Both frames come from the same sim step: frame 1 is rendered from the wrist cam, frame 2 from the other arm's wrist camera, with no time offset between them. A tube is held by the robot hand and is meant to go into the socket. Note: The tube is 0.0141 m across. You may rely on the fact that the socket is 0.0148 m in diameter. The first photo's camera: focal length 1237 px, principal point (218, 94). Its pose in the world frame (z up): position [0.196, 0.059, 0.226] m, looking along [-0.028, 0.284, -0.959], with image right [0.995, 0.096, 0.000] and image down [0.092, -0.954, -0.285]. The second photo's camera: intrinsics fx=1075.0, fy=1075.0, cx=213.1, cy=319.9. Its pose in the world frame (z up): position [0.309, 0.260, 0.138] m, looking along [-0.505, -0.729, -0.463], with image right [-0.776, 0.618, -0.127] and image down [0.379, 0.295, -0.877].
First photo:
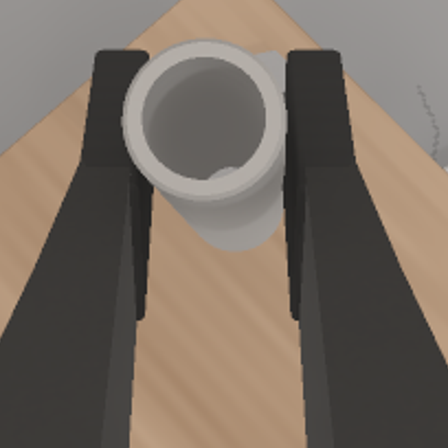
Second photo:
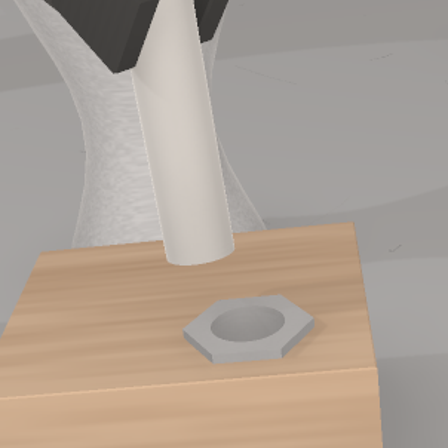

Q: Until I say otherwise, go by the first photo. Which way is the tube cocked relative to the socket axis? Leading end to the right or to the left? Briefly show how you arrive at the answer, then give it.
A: Leading end at (235, 202)
50 mm back along its center line: (218, 157)
If it were straight, that would be at (241, 108)
The difference has a component of 22.8 px to the left
At about 9.44 px/mm, that's 22.8 / 9.44 = 2.4 mm
Its top leans asin(2.4 / 50) = 3° that way, so its leading end points to the right
Answer: right
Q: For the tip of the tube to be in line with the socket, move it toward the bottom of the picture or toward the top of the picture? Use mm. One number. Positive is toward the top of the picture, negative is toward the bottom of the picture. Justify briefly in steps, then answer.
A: Leading end at (235, 202), socket at (252, 125)
Gap along the axis ≈ 10.7 mm
Pushed straight in, it lands at (234, 217)
Its miss has a component of 91.4 px toward the bottom of the picture
Scale that way ≈ 6.29 px/mm
Offset = 91.4 / 6.29 = 14.5 mm
Answer: 14.5
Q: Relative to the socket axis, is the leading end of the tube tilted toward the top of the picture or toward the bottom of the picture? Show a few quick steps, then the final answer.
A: Leading end at (235, 202)
50 mm back along its center line: (218, 157)
If it were straight, that would be at (241, 108)
The difference has a component of 48.5 px toward the bottom of the picture
At about 9.14 px/mm, that's 48.5 / 9.14 = 5.3 mm
Its top leans asin(5.3 / 50) = 6° that way, so its leading end points toward the top of the picture
Answer: up
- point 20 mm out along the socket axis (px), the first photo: (255, 88)
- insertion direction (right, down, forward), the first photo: [0.00, 0.29, 0.96]
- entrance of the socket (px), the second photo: (247, 323)
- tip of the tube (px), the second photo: (200, 253)
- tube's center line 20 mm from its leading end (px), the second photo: (183, 157)
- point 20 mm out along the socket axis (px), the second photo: (235, 230)
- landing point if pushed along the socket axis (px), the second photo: (207, 299)
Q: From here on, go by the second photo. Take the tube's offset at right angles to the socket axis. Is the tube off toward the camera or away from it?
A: away
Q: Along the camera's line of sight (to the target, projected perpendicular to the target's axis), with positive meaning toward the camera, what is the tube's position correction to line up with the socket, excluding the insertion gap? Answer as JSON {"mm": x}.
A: {"mm": 12.8}
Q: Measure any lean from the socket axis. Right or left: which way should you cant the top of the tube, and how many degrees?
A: Right, 2 degrees
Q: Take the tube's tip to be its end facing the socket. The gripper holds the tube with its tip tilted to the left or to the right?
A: The tip is tilted to the right.
